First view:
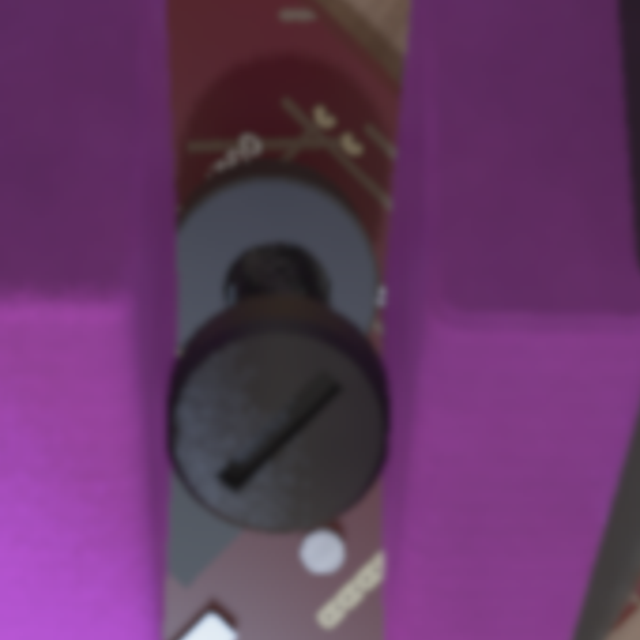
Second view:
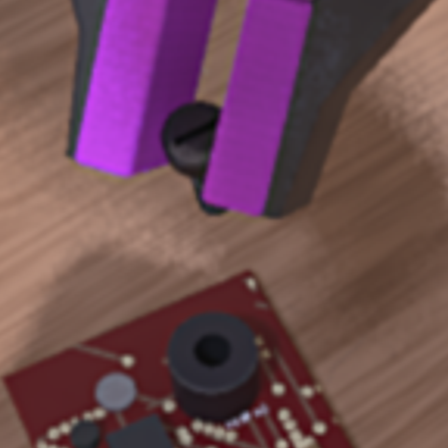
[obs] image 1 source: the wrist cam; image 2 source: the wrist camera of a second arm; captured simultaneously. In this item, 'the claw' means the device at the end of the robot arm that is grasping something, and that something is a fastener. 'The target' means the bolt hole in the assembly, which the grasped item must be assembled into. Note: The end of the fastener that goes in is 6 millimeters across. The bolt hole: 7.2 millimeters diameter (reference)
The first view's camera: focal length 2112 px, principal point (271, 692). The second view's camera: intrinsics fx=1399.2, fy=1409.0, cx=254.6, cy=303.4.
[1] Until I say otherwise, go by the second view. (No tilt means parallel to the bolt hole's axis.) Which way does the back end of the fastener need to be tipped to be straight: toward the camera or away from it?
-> The back end needs to be tipped away from the camera.
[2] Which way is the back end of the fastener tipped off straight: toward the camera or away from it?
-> The back end is tipped toward the camera.
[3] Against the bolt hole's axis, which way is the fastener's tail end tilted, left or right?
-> Left
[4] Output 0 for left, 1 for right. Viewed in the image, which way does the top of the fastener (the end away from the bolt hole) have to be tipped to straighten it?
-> 1
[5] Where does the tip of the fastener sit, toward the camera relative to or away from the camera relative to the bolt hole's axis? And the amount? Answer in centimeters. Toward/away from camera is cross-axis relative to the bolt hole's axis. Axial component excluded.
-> Away, 0.57 cm
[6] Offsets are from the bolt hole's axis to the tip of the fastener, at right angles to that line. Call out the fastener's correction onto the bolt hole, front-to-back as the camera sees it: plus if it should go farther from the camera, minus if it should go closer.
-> -5.7 mm
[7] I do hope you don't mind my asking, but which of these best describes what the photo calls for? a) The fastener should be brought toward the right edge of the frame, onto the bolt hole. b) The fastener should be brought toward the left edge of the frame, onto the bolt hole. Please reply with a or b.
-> b
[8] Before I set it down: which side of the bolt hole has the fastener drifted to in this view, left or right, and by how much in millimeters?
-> Right, 3.0 millimeters
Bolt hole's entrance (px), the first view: (269, 290)
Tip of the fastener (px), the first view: (280, 289)
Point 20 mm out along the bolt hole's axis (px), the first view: (272, 337)
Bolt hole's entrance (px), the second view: (212, 350)
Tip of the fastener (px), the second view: (215, 201)
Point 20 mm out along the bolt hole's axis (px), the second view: (206, 295)
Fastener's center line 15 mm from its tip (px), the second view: (204, 157)
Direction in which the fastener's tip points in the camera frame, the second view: [0.10, 0.38, 0.92]
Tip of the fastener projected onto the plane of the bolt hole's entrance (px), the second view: (226, 322)
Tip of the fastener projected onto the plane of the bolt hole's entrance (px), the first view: (272, 205)
